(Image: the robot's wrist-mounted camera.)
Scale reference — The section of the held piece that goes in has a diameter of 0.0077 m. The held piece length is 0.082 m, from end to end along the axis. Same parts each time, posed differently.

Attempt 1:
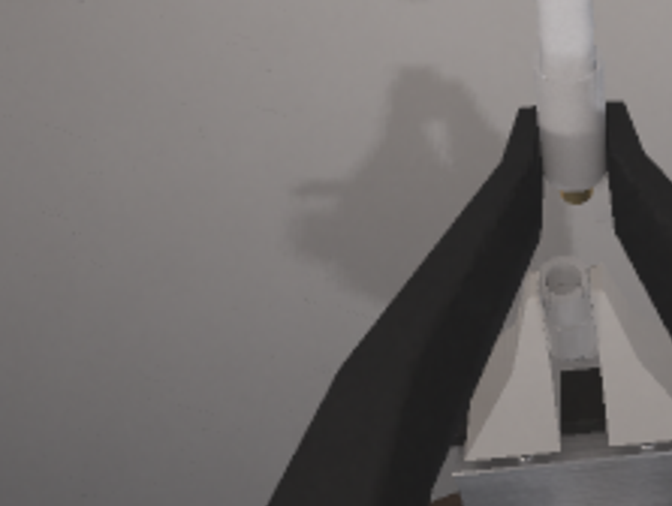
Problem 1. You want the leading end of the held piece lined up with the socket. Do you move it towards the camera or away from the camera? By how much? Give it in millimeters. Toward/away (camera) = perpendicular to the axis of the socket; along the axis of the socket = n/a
1.4 mm away
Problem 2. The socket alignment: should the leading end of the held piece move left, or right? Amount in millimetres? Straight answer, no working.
6.1 mm left

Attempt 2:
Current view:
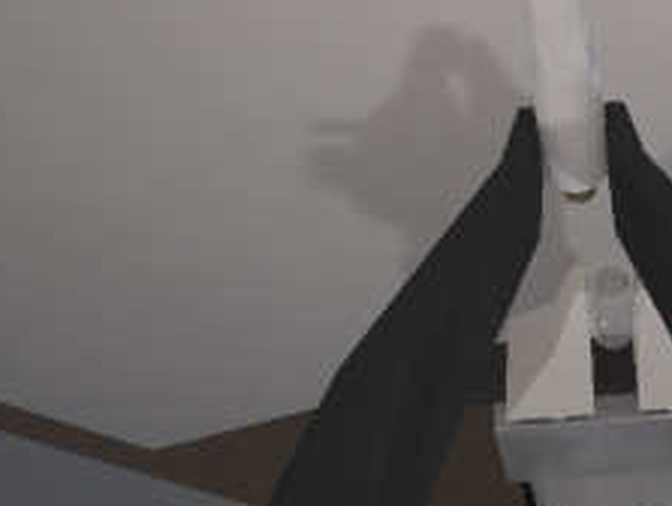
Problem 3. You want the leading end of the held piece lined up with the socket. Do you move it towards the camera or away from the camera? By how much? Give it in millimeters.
1.4 mm towards
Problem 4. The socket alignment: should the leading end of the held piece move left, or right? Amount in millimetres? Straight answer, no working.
6.6 mm right

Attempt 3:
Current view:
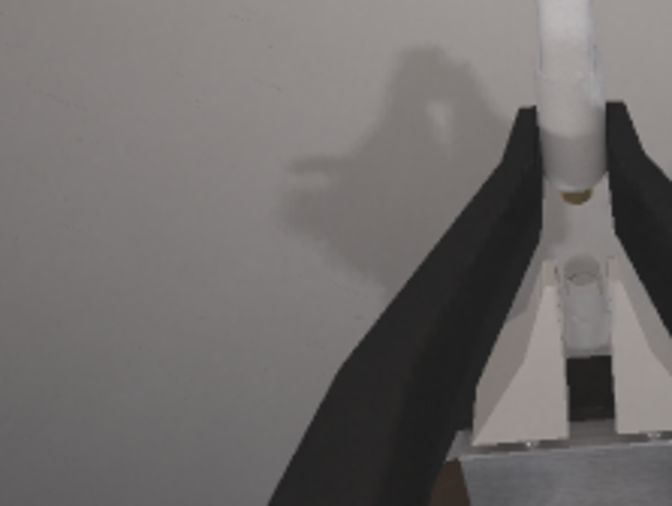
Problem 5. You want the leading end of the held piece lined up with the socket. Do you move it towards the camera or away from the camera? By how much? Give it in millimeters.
0.0 mm
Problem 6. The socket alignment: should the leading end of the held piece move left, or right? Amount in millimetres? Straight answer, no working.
0.0 mm

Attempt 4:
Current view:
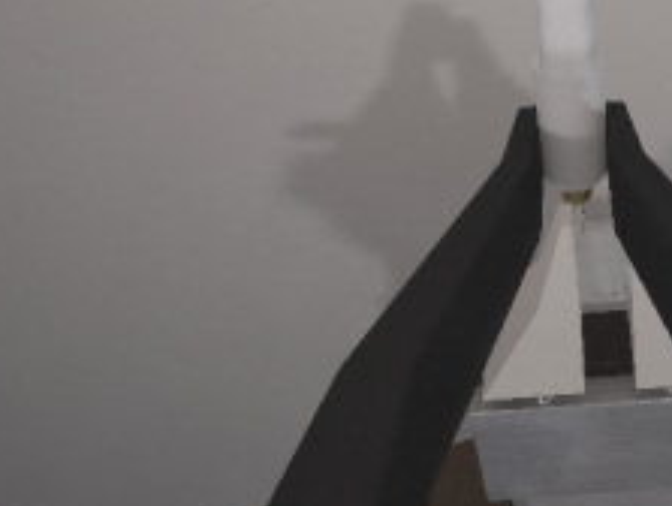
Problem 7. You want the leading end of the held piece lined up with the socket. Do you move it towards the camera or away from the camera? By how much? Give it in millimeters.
0.4 mm towards
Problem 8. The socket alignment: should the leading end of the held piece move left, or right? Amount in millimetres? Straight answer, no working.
5.3 mm right

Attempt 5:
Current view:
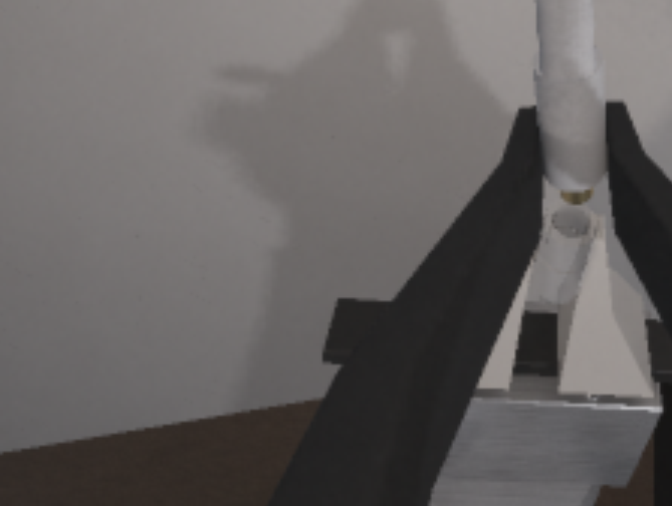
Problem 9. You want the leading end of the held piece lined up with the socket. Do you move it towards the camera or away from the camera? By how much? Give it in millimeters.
1.5 mm away
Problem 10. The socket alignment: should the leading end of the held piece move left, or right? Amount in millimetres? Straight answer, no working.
0.5 mm right

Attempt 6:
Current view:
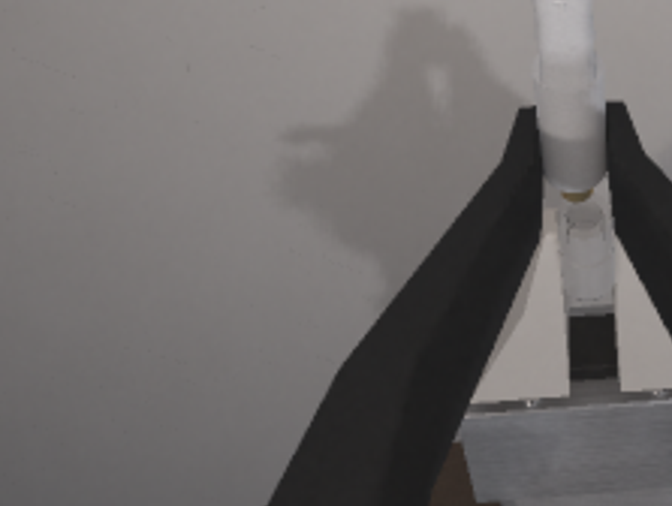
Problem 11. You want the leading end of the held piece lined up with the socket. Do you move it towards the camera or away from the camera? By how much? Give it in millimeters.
0.0 mm
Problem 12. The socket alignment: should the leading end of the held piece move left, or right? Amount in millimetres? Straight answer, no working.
1.3 mm right

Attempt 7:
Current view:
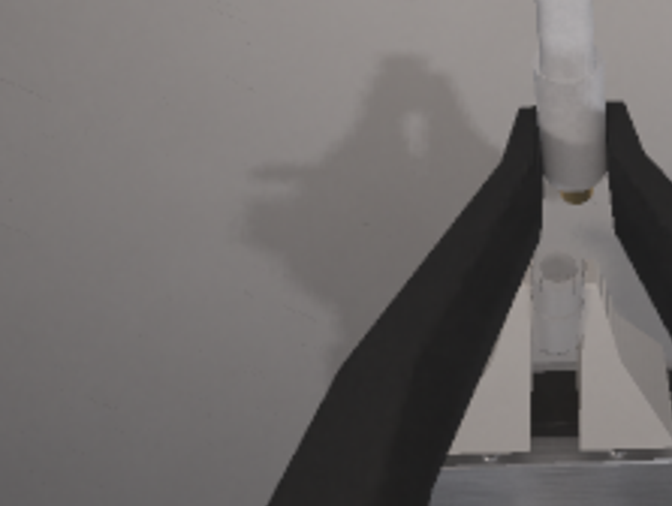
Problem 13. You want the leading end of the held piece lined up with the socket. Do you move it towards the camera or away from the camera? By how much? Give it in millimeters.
1.3 mm away
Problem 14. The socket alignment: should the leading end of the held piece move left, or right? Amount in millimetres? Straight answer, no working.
3.7 mm left

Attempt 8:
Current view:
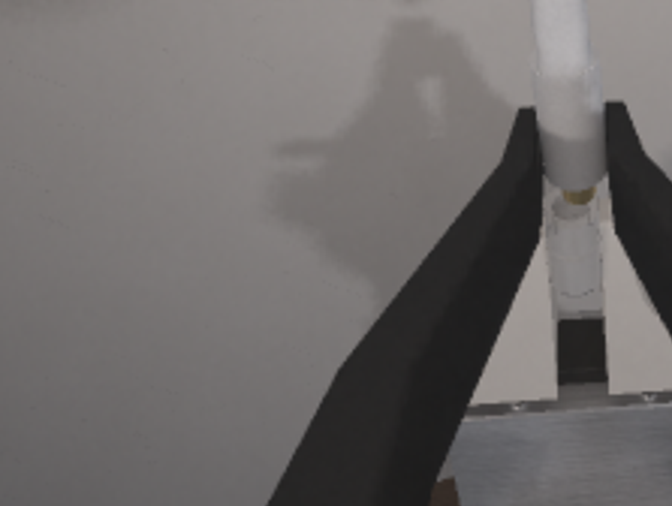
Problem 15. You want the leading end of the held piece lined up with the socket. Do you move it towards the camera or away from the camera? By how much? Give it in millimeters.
2.7 mm away
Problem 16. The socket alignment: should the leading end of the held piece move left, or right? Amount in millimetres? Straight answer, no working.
2.1 mm left
